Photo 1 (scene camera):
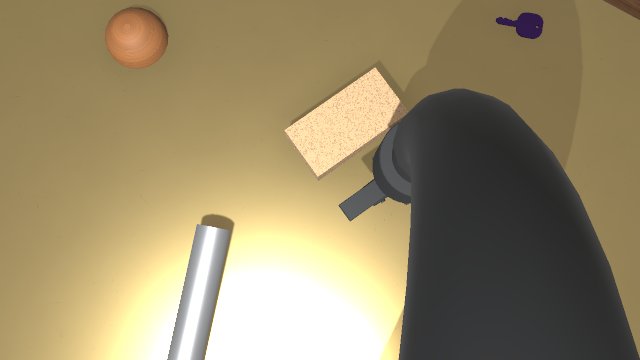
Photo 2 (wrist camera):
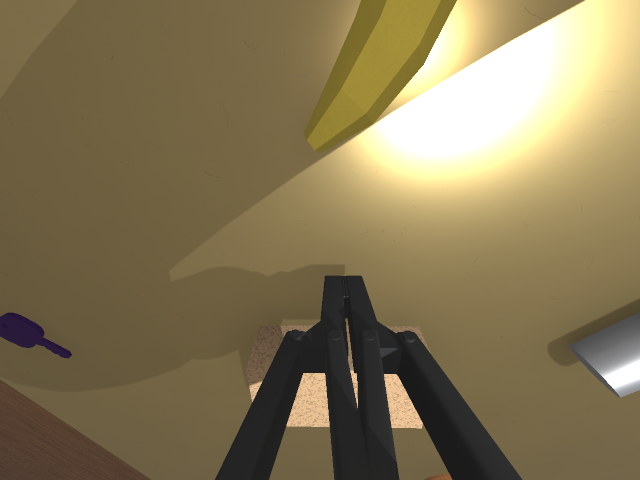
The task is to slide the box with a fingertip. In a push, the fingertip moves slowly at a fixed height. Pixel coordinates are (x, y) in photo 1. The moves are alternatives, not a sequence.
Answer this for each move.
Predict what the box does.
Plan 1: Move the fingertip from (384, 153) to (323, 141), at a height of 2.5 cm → It slides, and turns clockwise by about 25° (seen from above).
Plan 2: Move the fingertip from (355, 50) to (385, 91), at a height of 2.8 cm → It slides, and turns clockwise by about 20° (seen from above).
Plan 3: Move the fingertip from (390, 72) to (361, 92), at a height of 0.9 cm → It slides, and turns counterclockwise by about 10° (seen from above).
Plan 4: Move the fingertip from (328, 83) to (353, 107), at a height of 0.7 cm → It slides, and turns clockwise by about 10° (seen from above).
